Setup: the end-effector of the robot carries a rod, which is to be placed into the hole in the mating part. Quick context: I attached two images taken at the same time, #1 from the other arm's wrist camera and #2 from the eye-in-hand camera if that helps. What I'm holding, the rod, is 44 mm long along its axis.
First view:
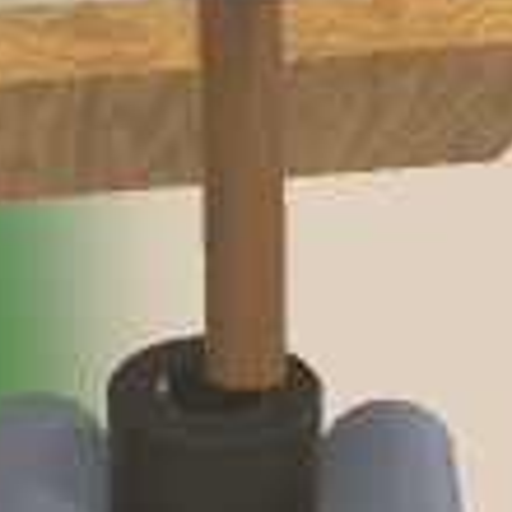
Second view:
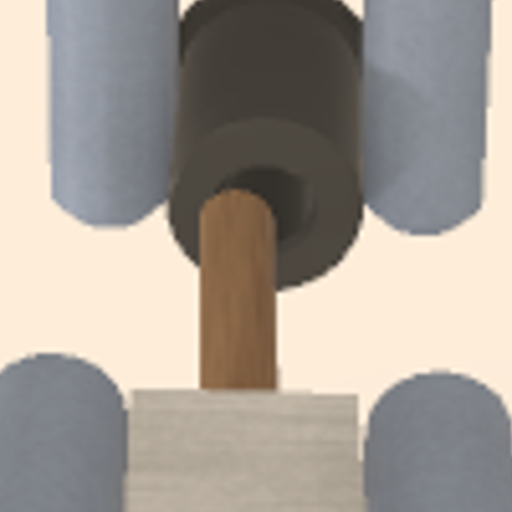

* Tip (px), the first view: [246, 373]
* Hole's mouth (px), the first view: [215, 384]
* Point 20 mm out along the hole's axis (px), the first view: [219, 121]
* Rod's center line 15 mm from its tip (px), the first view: [243, 168]
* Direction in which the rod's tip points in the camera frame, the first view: [0.03, 0.96, 0.29]
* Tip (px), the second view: [236, 220]
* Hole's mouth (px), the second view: [264, 208]
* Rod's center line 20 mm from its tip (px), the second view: [238, 387]
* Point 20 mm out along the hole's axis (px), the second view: [259, 347]
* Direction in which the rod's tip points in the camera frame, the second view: [0.02, -0.53, 0.85]
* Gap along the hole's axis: 0.5 mm
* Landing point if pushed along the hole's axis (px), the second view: [236, 217]
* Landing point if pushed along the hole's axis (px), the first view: [246, 379]
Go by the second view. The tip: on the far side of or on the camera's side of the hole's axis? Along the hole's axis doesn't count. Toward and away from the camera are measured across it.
Far side
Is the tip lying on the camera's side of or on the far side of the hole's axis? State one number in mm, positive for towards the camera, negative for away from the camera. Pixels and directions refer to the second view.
-0.9
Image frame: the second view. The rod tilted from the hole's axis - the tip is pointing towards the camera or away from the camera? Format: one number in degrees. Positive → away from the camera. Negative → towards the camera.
-6.6
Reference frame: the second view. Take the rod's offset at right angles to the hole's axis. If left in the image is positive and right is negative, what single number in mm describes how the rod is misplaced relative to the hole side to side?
+2.1 mm
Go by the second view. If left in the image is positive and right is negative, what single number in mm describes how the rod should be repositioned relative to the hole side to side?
-2.1 mm
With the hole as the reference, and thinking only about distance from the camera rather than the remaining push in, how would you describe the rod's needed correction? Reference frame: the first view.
Closer to the camera
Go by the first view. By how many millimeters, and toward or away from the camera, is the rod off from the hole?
0.8 mm away from the camera.
